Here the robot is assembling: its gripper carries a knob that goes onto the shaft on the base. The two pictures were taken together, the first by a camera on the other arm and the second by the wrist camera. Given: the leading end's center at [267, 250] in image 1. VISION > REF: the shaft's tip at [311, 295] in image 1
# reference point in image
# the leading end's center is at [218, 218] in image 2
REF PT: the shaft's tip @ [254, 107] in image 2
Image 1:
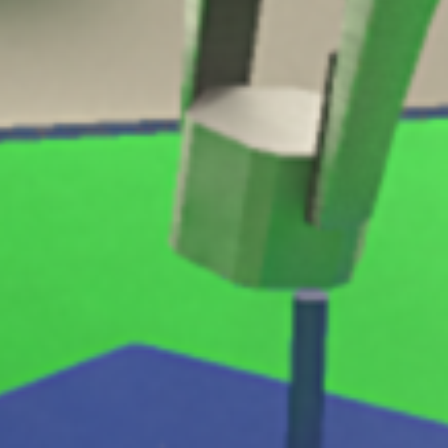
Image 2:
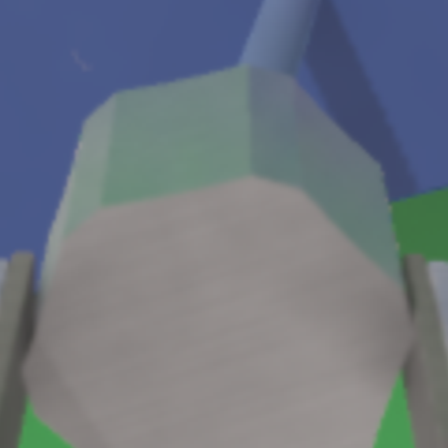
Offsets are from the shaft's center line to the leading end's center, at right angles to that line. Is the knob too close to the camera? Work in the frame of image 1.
Yes.
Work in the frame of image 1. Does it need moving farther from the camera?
Yes.
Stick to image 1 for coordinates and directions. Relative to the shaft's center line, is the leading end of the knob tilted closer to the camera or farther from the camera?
Farther
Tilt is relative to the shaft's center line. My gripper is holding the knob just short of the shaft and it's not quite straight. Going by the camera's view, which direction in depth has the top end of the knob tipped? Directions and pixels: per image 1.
Toward the camera
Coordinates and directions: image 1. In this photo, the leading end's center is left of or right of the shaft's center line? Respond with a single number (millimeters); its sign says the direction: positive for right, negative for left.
-7
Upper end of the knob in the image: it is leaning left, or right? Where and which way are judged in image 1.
right
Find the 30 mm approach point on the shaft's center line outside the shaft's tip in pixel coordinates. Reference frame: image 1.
[320, 110]
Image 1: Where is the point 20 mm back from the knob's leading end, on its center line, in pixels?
[285, 131]
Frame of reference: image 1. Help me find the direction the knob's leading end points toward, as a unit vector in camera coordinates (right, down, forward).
[-0.16, 0.92, 0.36]
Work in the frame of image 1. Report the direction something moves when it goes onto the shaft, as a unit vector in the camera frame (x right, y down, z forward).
[-0.05, 0.97, 0.24]
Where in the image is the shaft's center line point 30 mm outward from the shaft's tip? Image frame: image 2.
[196, 270]
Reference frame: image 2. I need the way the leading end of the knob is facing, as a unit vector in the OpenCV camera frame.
[-0.01, -0.26, 0.97]
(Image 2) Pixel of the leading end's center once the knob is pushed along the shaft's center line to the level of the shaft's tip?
[233, 178]
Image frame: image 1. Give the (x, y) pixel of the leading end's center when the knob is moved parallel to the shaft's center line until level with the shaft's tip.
[265, 298]
